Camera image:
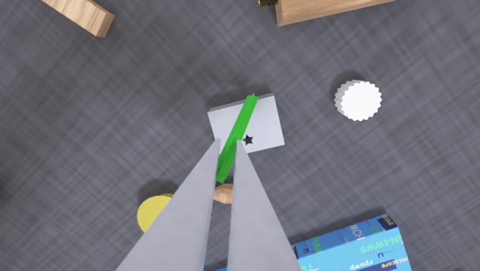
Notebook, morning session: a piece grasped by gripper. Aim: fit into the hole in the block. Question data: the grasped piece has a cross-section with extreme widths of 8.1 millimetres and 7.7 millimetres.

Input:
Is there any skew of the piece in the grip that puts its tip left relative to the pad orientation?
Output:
No
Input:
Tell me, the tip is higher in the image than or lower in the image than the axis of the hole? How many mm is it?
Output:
Higher, 32.1 mm
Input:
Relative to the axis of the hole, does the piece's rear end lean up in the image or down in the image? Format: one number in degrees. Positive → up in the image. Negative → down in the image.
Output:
-22
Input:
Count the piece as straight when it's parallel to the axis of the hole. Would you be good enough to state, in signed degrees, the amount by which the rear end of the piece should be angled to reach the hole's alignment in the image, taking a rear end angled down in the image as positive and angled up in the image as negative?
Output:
-22°
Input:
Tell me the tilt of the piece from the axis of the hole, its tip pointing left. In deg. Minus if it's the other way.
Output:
-13
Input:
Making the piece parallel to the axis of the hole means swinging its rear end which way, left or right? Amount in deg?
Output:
Right, 13°
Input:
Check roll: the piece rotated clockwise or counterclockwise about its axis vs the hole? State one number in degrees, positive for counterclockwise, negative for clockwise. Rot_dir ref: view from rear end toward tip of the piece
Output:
-24
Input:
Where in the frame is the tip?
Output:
[252, 98]
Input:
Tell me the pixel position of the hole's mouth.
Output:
[248, 140]
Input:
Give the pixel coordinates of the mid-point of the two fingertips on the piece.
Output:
[228, 145]
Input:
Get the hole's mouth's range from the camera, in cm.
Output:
20.1 cm
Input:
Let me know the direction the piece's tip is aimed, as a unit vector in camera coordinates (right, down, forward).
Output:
[0.26, -0.63, 0.73]
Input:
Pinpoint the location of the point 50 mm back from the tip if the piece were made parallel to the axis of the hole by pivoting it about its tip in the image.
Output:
[254, 111]
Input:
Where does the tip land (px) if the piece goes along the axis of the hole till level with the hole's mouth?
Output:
[252, 97]
